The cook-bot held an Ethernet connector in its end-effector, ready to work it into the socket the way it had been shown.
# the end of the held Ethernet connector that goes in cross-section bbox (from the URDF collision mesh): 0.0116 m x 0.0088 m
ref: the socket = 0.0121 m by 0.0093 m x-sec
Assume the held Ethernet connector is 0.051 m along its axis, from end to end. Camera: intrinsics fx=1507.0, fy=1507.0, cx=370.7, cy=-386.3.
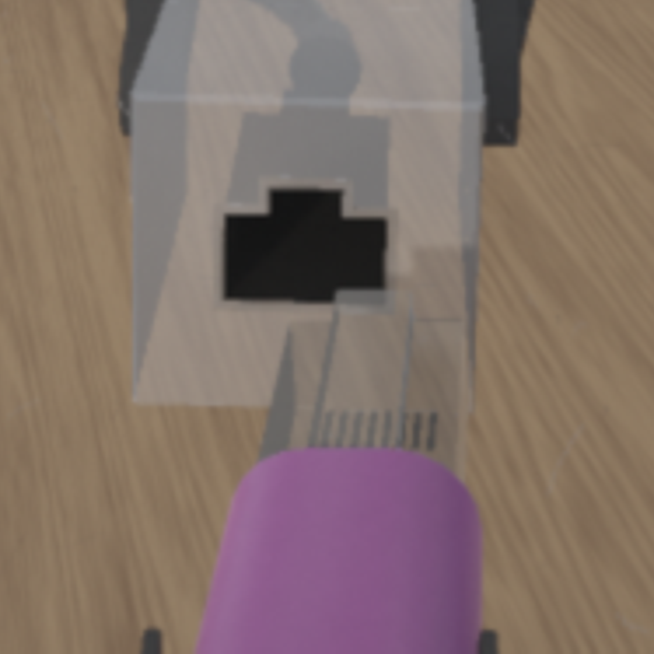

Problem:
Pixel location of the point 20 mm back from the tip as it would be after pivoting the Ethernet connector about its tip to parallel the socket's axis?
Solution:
(374, 604)
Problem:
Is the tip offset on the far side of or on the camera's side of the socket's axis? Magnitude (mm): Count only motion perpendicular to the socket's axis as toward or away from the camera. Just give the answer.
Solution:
far side, 0.5 mm
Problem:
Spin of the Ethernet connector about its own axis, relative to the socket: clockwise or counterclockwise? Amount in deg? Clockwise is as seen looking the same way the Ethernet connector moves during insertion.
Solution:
counterclockwise, 5 degrees
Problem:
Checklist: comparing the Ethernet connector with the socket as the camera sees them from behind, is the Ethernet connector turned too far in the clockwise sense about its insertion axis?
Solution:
No
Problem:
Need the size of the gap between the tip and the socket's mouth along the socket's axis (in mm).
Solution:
10.3 mm
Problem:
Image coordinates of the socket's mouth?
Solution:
(304, 259)
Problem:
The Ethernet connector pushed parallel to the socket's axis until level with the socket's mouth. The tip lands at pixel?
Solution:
(381, 271)
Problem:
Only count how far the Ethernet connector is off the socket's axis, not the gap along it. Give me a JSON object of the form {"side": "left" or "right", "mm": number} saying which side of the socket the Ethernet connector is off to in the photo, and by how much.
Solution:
{"side": "right", "mm": 5.7}
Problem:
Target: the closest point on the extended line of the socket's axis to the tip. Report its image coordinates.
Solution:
(295, 349)
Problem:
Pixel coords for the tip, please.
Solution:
(379, 362)
